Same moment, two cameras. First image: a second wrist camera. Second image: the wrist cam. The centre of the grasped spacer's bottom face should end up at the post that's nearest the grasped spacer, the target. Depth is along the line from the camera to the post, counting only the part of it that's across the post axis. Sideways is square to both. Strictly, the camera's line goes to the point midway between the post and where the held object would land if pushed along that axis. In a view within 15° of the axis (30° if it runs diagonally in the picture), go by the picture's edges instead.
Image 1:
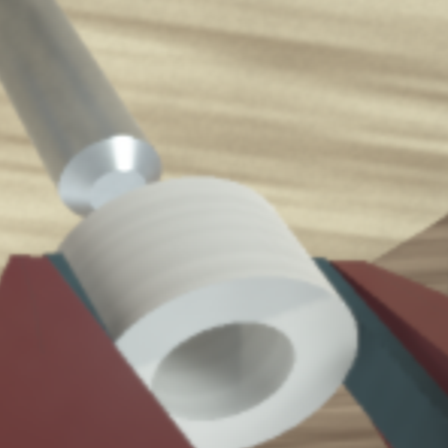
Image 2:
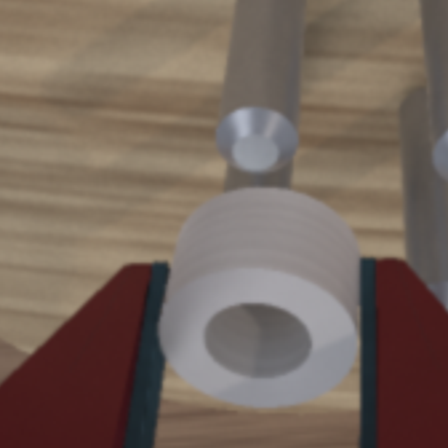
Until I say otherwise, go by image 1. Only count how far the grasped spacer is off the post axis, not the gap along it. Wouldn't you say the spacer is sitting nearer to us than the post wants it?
Yes

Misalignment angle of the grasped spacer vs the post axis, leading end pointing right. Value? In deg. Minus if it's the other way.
0

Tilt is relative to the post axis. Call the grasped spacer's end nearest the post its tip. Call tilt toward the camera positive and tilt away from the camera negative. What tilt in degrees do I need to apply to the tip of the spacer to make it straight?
-2°

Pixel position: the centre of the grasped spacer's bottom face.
x=159, y=267

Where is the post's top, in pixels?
x=117, y=192

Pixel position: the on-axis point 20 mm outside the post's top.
x=209, y=348

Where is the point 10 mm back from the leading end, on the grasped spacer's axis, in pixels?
x=213, y=359

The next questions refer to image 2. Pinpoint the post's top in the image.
x=255, y=152

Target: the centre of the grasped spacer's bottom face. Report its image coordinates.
x=268, y=257

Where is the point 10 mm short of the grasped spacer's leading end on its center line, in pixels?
x=258, y=330

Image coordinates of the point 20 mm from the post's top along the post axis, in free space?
x=241, y=288

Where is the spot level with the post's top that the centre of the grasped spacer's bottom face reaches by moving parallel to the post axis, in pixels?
x=275, y=169

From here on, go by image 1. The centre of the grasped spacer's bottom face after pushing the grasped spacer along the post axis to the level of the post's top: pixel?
x=102, y=169

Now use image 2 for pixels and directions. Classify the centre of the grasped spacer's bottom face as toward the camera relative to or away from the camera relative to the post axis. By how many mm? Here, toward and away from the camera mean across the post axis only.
Away, 1.9 mm

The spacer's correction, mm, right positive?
-2.2 mm

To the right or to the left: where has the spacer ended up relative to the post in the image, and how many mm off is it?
To the right, 2.2 mm
